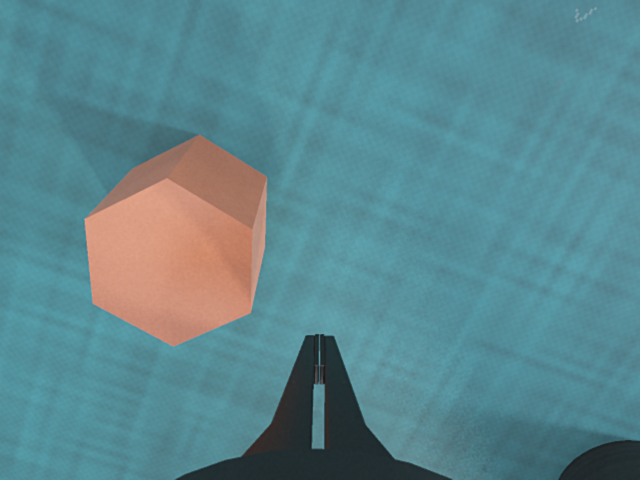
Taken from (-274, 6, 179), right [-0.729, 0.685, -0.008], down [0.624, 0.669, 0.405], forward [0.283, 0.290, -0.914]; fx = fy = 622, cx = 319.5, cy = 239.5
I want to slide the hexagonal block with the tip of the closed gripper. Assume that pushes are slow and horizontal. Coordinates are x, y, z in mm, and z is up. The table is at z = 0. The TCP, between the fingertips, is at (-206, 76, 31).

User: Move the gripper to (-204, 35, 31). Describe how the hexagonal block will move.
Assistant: It slides, and turns counterclockwise by about 15° (seen from above).

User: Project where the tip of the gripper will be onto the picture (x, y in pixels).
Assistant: (208, 249)

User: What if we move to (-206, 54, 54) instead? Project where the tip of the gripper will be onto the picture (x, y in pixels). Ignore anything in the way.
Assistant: (254, 339)

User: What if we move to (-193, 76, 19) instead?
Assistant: (290, 344)
